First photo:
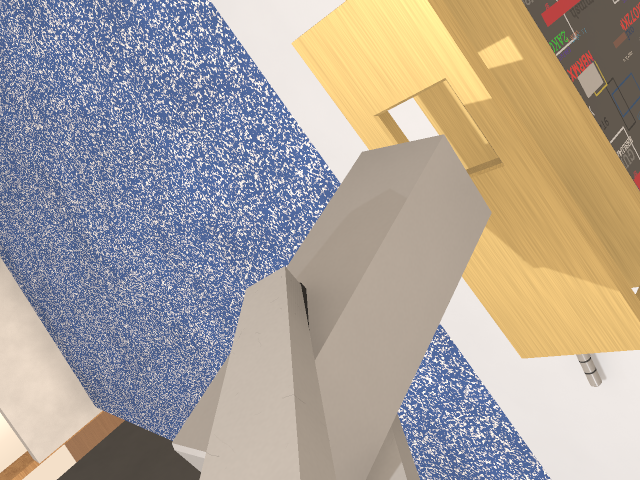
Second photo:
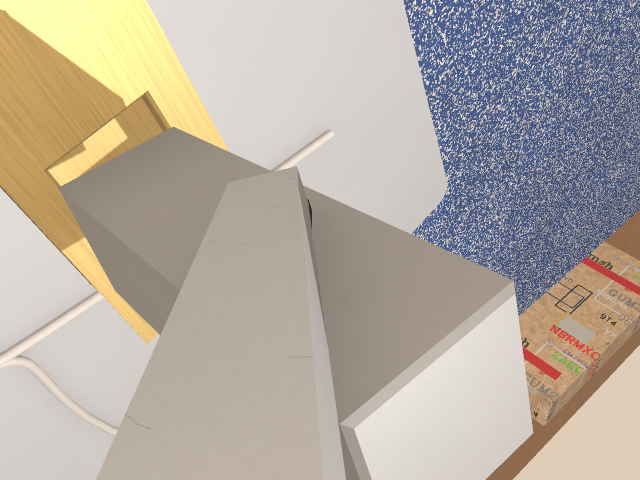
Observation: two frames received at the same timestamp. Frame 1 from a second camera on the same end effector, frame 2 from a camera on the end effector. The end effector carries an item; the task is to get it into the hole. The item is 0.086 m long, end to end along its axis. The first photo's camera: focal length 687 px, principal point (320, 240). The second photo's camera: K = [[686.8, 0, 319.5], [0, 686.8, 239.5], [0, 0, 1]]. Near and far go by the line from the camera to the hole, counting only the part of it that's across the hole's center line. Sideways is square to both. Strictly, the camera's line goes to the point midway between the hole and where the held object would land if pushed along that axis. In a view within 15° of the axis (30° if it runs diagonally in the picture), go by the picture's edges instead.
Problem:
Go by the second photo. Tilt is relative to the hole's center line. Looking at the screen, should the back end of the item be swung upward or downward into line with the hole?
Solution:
downward

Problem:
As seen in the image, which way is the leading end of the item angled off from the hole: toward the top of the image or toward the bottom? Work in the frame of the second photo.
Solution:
bottom

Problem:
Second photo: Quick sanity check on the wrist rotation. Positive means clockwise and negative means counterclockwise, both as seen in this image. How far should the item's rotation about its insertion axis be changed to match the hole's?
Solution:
-11°

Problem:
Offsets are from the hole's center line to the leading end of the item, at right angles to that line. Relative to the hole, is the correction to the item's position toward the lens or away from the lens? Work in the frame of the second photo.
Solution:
Away from the lens

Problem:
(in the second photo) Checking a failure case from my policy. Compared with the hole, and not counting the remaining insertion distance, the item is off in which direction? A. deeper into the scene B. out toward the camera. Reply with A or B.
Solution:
B

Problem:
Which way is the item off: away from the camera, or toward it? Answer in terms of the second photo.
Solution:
toward

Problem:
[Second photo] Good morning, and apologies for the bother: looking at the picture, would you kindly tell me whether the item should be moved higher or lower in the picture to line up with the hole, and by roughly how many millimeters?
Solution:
Higher, by 4.0 mm

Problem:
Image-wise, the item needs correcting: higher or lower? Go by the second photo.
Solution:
Higher

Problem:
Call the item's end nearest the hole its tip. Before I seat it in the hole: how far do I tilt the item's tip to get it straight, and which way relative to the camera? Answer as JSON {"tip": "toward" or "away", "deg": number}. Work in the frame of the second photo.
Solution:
{"tip": "toward", "deg": 8}
